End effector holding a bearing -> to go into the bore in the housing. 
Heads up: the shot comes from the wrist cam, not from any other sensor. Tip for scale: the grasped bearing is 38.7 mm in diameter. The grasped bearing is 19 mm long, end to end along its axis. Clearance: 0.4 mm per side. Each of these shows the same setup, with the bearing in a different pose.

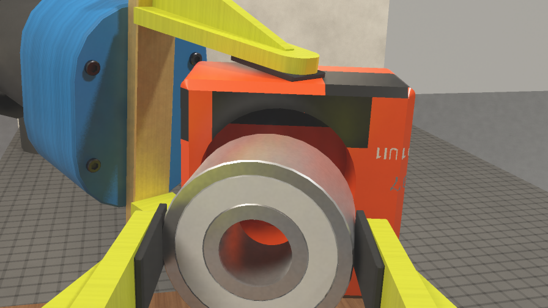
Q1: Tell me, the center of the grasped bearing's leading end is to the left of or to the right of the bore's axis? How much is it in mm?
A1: left, 1.8 mm

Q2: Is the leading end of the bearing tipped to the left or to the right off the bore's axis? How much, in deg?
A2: right, 9°

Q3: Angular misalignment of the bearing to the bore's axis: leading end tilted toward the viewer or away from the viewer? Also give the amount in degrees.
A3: 0°

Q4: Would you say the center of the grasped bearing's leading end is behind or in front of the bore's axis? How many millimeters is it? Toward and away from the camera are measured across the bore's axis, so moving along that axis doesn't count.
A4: behind, 1.8 mm

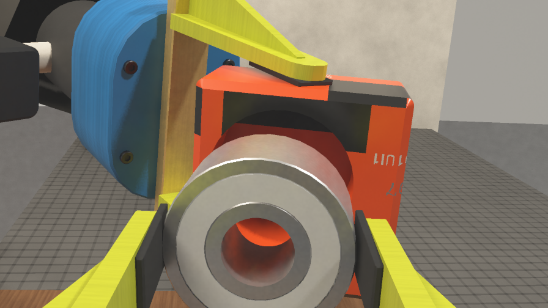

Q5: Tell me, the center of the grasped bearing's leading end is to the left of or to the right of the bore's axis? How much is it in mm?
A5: left, 0.1 mm

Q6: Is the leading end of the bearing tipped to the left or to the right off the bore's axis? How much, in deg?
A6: left, 2°

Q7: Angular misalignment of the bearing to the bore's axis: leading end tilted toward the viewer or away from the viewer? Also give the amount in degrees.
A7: away, 1°

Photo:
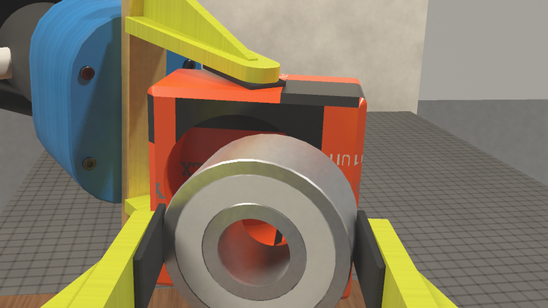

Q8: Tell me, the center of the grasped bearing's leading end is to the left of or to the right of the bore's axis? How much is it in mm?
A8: right, 10.5 mm

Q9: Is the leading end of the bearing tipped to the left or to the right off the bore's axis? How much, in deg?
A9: right, 6°

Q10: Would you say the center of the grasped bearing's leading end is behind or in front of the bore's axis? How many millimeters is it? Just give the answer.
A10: in front, 4.9 mm
